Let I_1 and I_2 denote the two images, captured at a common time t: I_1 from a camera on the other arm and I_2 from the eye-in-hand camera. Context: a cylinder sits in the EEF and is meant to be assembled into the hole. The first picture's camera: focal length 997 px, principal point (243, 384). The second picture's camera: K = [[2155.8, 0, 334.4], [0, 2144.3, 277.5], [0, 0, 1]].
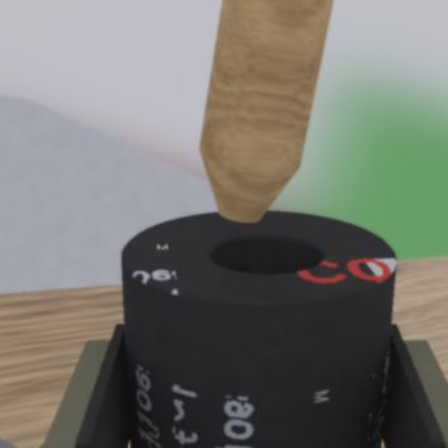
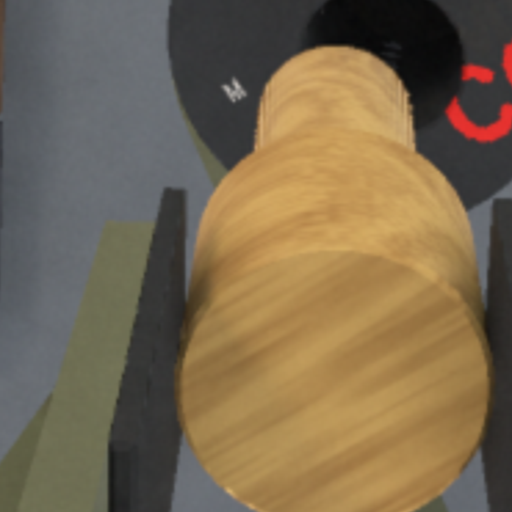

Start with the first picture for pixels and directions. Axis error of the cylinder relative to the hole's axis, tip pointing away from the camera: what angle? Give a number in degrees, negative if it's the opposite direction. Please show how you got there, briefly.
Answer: If it were straight, the cylinder would be seen about 73° from end-on
It's seen about 74° from end-on
Its back end leans 74 - 73 = 1° farther from the camera, so its tip points closer to the camera
Answer: -1
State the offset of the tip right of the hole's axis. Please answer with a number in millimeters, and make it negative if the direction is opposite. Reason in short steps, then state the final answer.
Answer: Tip at (239, 216), hole at (266, 253)
Gap along the axis ≈ 5.8 mm
Pushed straight in, it lands at (238, 252)
Its miss has a component of 27.7 px left
Scale that way ≈ 6.45 px/mm
Offset = 27.7 / 6.45 = 4.3 mm
Answer: -4.3
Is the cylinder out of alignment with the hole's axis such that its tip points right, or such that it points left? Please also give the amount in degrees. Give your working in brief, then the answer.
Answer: Tip at (239, 216)
30 mm back along its center line: (276, 9)
If it were straight, that would be at (240, 7)
The difference has a component of 35.5 px right
At about 7.17 px/mm, that's 35.5 / 7.17 = 5.0 mm
Its back end leans asin(5.0 / 30) = 10° that way, so its tip points left
Answer: left, 10 degrees
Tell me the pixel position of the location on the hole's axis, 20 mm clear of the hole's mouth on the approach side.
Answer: (269, 122)
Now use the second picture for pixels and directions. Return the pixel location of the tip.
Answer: (335, 92)
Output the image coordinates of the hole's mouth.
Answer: (381, 62)
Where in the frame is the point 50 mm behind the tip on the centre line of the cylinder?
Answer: (334, 274)
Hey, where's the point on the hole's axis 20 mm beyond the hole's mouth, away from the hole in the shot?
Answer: (356, 137)
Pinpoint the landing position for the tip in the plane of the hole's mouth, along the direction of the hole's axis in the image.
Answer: (342, 71)
